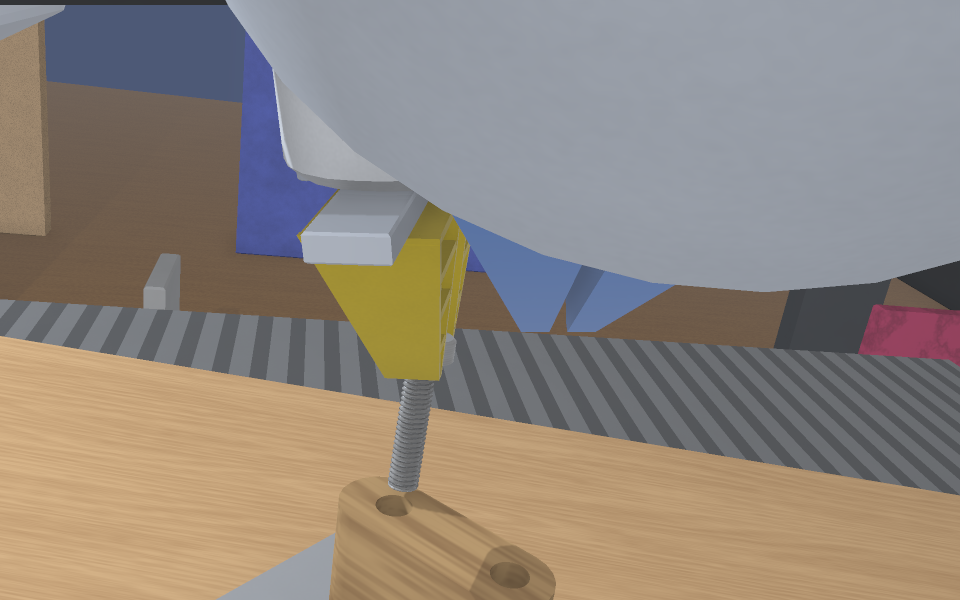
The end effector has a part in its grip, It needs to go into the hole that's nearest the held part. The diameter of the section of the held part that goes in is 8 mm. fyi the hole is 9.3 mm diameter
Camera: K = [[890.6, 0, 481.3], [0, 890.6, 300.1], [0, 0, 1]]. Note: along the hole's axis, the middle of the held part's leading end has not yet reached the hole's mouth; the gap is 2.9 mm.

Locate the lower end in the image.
[402, 485]
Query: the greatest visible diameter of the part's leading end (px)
30 px
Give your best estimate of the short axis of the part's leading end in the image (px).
13 px
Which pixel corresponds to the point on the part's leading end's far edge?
[403, 479]
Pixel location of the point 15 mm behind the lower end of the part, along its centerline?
[411, 430]
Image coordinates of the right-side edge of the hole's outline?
[412, 507]
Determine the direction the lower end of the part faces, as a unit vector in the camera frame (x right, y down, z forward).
[-0.16, 0.96, 0.22]
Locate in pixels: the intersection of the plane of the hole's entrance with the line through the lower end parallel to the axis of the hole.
[401, 495]
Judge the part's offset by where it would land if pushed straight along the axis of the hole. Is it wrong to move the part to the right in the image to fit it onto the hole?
Yes
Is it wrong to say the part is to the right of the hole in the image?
No
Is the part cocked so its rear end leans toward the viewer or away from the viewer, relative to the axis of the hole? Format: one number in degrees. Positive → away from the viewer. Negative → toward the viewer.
8
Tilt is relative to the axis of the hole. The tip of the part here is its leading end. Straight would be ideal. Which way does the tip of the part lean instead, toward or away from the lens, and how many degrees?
Toward the lens, 8°
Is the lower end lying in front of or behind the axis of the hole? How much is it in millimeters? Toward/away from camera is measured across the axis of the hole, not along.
Behind, 4.9 mm
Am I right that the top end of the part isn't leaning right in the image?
No
